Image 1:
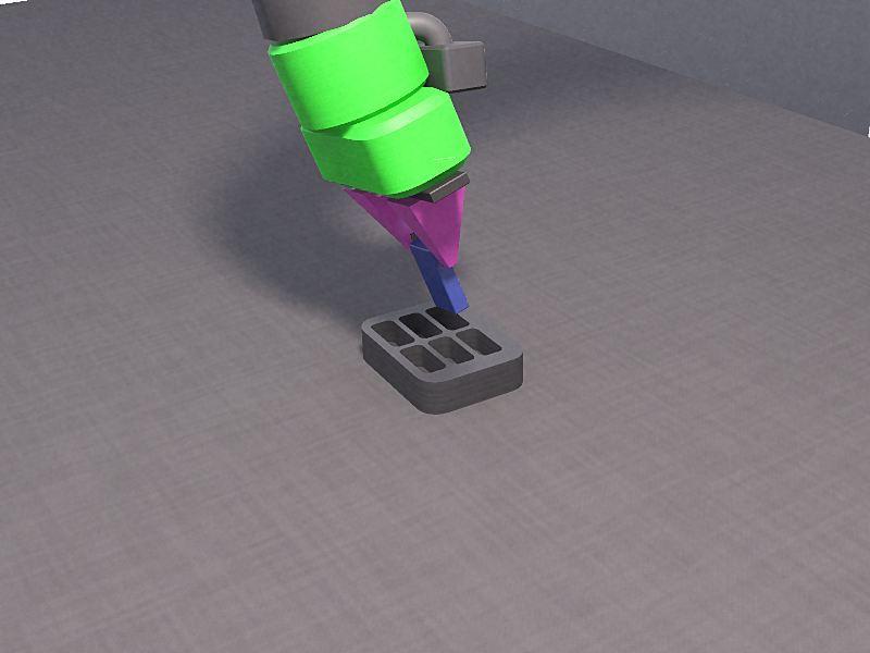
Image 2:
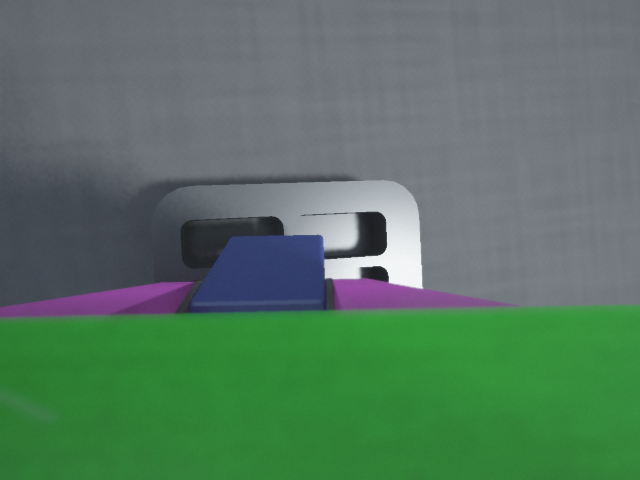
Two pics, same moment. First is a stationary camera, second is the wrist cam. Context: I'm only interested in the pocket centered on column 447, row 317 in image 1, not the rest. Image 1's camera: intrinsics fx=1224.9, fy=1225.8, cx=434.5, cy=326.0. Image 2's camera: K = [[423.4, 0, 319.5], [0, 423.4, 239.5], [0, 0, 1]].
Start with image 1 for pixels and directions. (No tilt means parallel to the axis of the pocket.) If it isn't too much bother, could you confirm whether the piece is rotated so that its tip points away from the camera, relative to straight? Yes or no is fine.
No

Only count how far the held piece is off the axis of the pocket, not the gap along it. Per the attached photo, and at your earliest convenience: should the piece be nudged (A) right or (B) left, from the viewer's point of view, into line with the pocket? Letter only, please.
B

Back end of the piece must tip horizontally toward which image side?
Right

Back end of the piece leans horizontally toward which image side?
Left

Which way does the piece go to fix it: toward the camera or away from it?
Away from the camera, 11.2 mm.
